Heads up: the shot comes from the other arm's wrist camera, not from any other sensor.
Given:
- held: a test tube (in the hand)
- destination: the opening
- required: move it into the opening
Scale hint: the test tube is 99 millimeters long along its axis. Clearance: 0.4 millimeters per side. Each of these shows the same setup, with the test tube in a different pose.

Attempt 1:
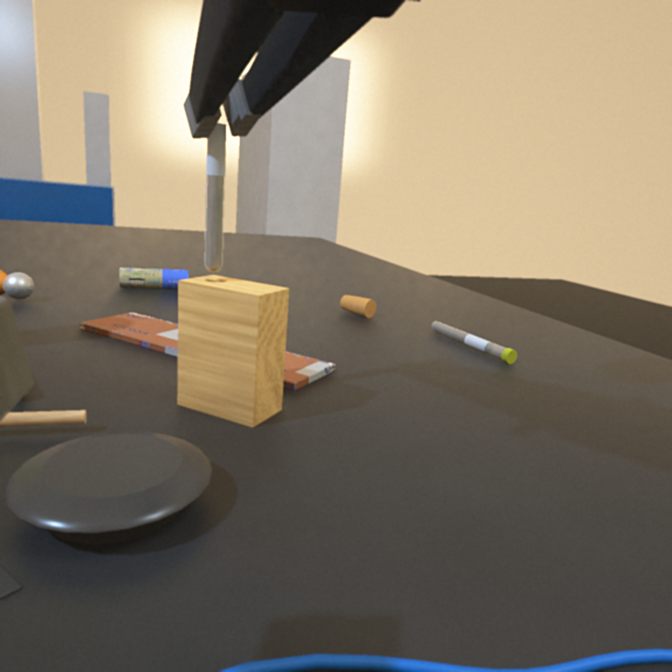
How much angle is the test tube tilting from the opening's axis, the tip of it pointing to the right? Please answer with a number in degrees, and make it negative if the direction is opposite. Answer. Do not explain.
0
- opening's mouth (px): (215,280)
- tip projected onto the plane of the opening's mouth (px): (213,279)
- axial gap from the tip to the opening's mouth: 4 mm

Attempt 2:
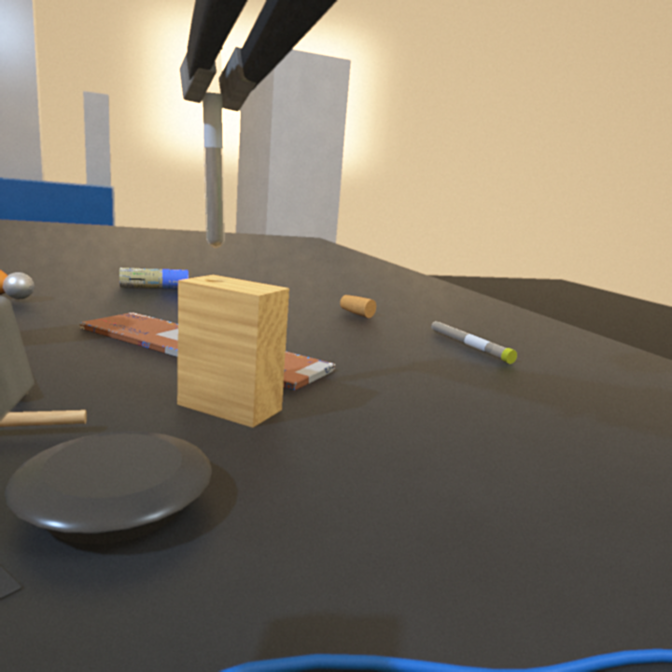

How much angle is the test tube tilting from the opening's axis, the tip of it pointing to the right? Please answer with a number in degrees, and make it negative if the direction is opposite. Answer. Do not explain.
3
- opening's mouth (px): (215,280)
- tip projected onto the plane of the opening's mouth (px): (215,280)
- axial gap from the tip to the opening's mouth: 17 mm

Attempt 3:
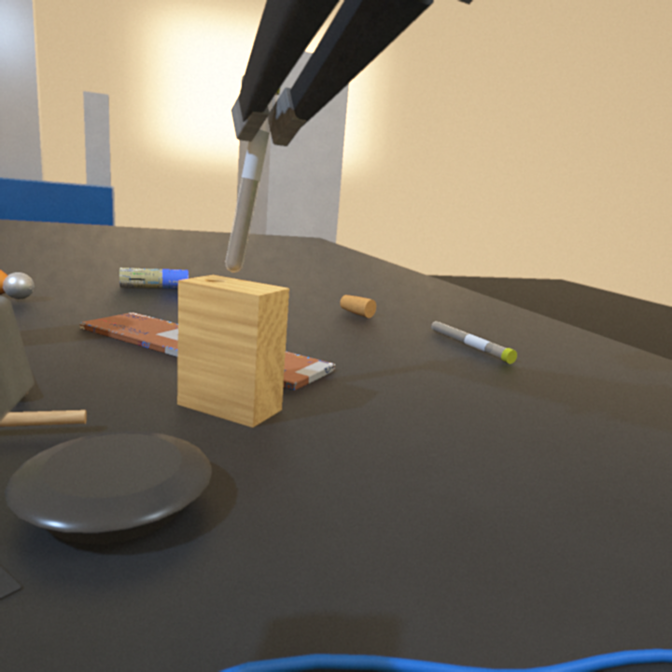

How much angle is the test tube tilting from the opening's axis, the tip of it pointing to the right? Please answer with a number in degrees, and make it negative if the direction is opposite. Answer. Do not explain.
-9
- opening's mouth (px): (215,280)
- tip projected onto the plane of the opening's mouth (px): (232,280)
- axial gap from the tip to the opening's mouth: 4 mm

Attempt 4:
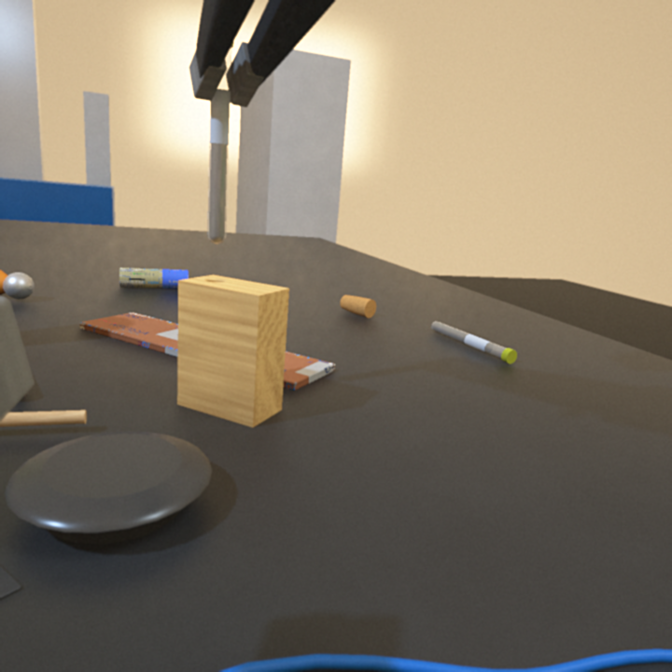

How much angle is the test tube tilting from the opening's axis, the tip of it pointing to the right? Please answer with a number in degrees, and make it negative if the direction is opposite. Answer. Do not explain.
0
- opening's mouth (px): (215,280)
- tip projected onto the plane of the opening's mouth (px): (215,280)
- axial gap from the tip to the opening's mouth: 19 mm

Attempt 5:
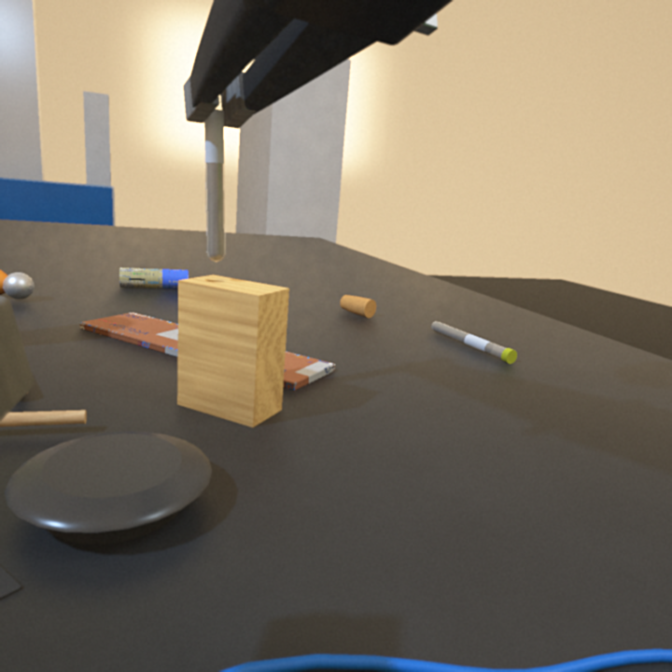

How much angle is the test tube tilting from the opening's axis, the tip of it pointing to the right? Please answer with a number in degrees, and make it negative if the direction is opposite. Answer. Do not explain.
2
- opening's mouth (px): (215,280)
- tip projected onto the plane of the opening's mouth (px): (215,280)
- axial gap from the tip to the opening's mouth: 10 mm

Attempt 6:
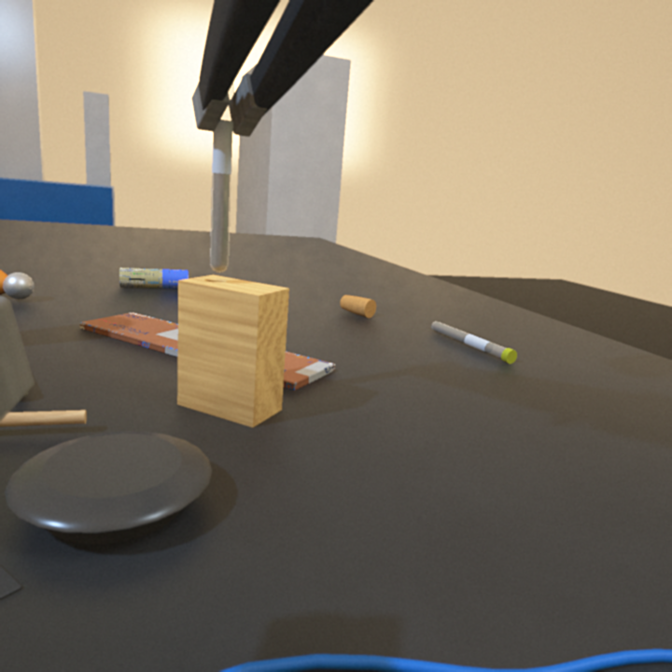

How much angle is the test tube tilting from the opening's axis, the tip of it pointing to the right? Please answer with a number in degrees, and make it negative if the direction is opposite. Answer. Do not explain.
0
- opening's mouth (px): (215,280)
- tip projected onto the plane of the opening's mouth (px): (218,282)
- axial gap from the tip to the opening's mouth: 5 mm

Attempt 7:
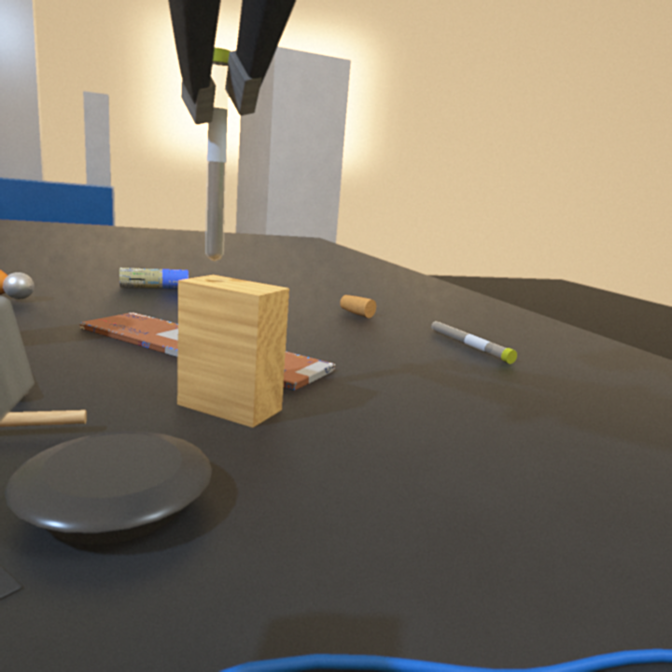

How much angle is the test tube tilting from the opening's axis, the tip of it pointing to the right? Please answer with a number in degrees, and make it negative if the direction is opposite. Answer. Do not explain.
0
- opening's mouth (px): (215,280)
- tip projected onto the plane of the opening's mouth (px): (213,280)
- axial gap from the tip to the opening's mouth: 11 mm

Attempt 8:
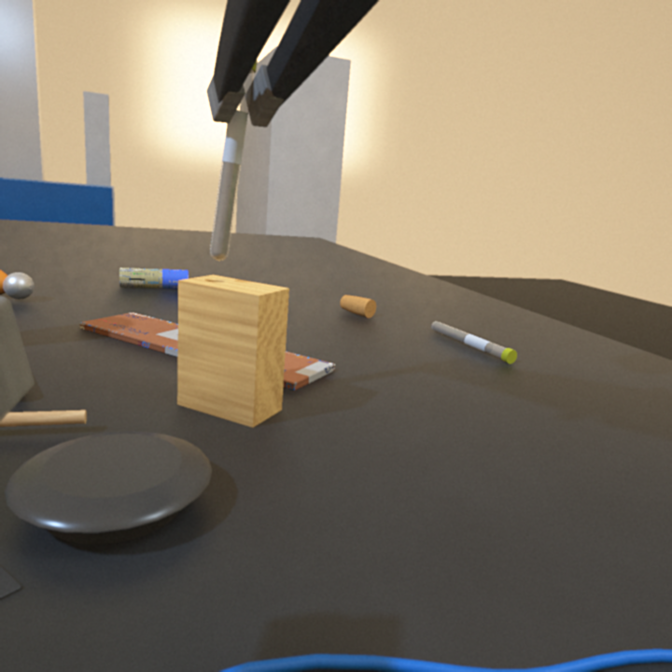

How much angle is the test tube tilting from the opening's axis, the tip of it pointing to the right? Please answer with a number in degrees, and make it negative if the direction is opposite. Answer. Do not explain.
-6
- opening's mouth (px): (215,280)
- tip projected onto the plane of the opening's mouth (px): (217,281)
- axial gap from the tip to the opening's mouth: 11 mm
